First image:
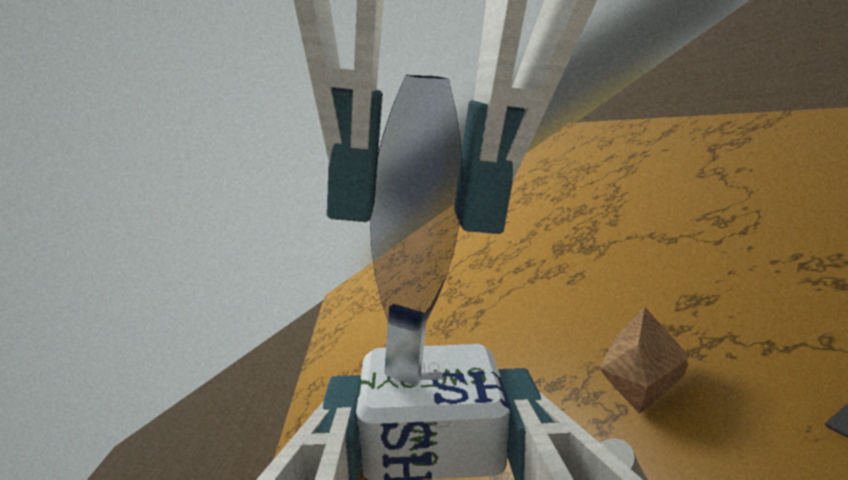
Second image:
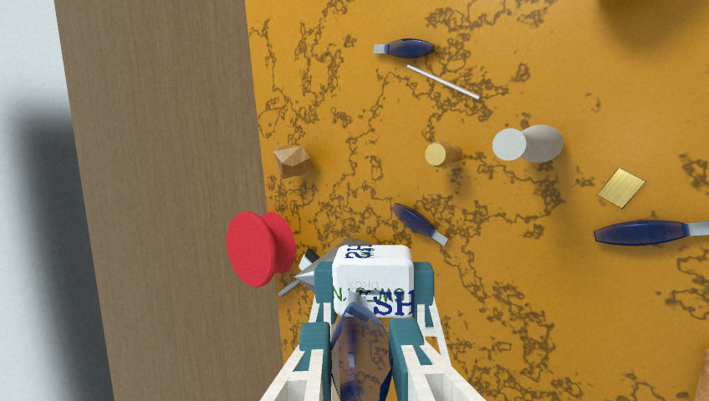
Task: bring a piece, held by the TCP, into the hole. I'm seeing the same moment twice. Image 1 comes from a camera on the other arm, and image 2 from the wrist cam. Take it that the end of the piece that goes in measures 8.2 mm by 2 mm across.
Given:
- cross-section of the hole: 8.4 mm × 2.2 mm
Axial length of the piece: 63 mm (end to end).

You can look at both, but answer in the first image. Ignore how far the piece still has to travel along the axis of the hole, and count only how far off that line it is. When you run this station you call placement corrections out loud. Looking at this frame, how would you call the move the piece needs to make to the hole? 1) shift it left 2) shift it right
2
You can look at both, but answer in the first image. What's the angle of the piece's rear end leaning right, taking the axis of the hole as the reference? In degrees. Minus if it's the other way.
6.4
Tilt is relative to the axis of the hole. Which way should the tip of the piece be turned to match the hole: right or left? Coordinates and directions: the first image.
Right
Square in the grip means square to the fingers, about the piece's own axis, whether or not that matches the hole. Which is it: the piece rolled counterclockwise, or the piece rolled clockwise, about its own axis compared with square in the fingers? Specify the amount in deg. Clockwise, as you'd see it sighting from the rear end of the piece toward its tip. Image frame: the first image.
29.2 degrees clockwise
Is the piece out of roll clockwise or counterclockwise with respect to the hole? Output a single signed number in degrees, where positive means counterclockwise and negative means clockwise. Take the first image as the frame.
-28.9
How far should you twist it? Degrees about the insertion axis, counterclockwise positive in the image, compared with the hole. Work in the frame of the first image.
+28.9
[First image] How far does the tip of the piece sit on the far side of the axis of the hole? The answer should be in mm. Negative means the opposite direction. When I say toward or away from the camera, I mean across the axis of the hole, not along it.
-1.1
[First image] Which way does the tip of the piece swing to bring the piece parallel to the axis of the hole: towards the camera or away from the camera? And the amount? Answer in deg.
3.7 degrees away
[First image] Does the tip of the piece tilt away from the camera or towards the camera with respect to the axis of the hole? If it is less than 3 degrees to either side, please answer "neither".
towards
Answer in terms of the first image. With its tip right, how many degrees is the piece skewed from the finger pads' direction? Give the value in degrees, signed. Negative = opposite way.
1.2
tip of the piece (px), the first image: (402, 378)
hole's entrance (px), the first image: (423, 376)
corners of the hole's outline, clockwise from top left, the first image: (404, 373), (441, 372), (442, 378), (404, 380)
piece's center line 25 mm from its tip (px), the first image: (410, 273)
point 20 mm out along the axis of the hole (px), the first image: (421, 296)
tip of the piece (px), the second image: (356, 296)
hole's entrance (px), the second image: (368, 293)
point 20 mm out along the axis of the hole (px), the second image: (365, 319)
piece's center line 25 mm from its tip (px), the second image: (358, 326)
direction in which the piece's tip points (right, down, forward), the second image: [0.00, -0.14, 0.99]
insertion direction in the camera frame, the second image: [0.10, -0.20, 0.97]
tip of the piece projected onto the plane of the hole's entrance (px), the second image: (356, 295)
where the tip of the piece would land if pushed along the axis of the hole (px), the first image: (402, 380)
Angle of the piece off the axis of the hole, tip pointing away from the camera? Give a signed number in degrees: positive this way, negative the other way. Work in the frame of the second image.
4.6
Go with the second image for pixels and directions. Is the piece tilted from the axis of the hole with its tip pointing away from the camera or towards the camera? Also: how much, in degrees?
4.6 degrees away
